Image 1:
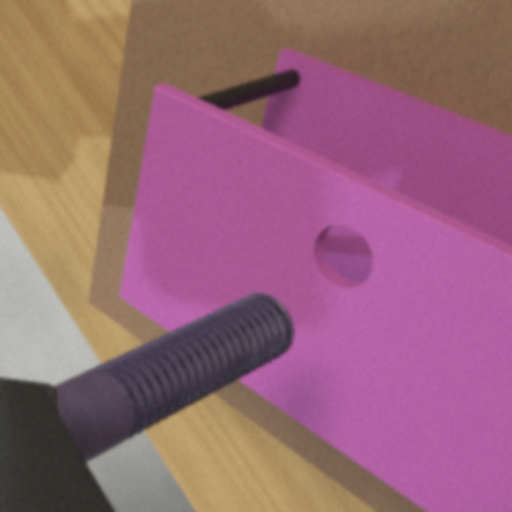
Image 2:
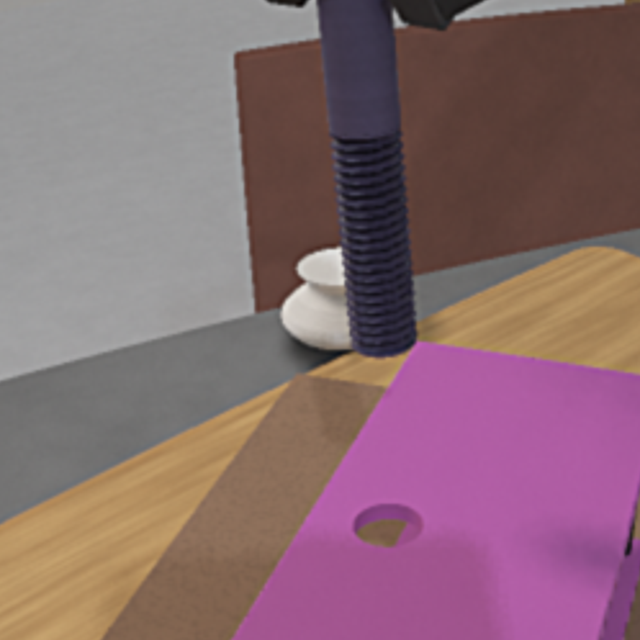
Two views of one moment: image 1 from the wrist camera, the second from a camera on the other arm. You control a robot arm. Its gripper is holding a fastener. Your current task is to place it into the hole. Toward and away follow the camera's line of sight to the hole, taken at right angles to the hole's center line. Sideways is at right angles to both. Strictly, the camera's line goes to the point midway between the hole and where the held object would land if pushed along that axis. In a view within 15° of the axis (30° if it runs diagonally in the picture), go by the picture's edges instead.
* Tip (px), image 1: (266, 324)
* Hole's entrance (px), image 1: (342, 256)
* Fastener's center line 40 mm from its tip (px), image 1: (102, 407)
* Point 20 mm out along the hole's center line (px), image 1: (281, 288)
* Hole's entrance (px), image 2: (388, 524)
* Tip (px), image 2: (384, 343)
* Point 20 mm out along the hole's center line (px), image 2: (385, 435)
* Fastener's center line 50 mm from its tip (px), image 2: (360, 65)
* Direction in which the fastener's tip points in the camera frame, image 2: [0.07, 0.80, 0.60]
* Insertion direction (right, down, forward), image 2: [0.02, 0.78, 0.62]
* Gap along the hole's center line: 34.4 mm
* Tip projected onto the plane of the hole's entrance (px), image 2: (388, 501)
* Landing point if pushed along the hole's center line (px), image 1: (376, 263)
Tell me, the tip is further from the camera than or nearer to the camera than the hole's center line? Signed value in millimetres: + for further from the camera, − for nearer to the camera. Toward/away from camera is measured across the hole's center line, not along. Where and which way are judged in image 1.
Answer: -5.9
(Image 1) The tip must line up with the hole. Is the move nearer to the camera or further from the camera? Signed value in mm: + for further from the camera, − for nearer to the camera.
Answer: 5.9
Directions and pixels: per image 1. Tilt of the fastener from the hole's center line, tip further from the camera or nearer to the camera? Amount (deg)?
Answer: Further, 3.1°
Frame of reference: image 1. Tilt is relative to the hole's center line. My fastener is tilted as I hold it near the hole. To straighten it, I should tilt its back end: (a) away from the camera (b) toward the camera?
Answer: a
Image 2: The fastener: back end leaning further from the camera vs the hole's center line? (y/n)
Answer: Yes
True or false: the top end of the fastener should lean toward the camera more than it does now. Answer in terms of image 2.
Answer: True
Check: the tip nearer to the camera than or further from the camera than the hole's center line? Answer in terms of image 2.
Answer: Further
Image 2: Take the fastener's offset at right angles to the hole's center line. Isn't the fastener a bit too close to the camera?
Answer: No
